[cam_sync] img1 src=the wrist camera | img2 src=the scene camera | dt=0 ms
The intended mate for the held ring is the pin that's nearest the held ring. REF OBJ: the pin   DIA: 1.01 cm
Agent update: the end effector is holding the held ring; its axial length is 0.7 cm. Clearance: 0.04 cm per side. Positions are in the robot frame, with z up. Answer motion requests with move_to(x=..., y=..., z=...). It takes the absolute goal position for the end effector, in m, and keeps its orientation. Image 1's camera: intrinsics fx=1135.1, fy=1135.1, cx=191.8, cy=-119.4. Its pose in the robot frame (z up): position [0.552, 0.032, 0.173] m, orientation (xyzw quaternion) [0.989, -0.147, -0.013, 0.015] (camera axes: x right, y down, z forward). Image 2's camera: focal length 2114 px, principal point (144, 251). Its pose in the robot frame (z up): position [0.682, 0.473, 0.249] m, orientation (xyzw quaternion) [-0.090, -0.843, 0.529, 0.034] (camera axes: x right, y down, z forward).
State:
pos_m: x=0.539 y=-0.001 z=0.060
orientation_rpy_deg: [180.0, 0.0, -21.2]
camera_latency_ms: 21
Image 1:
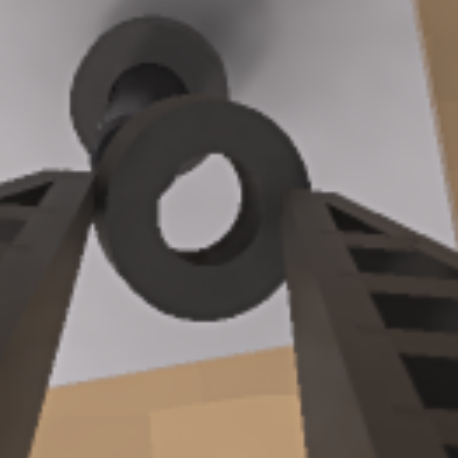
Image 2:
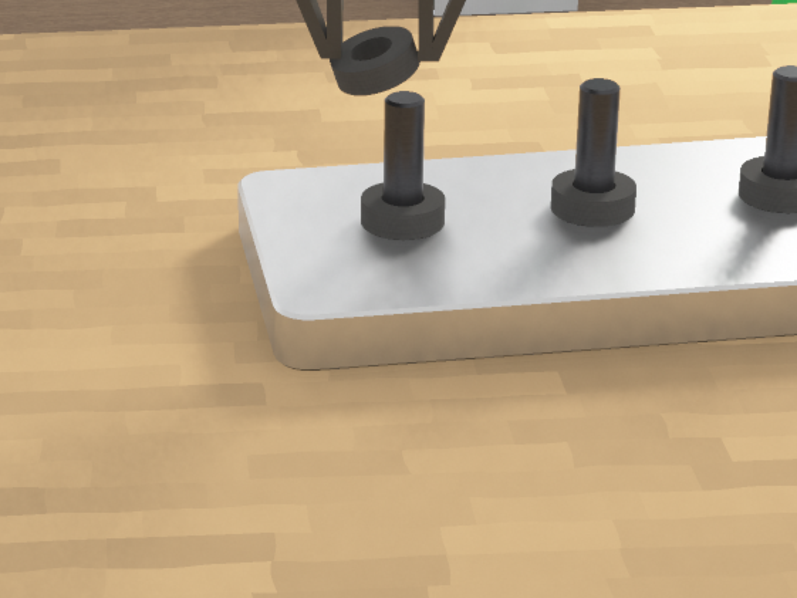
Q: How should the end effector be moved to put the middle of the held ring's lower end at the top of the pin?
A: move_to(x=0.534, y=0.003, z=0.054)
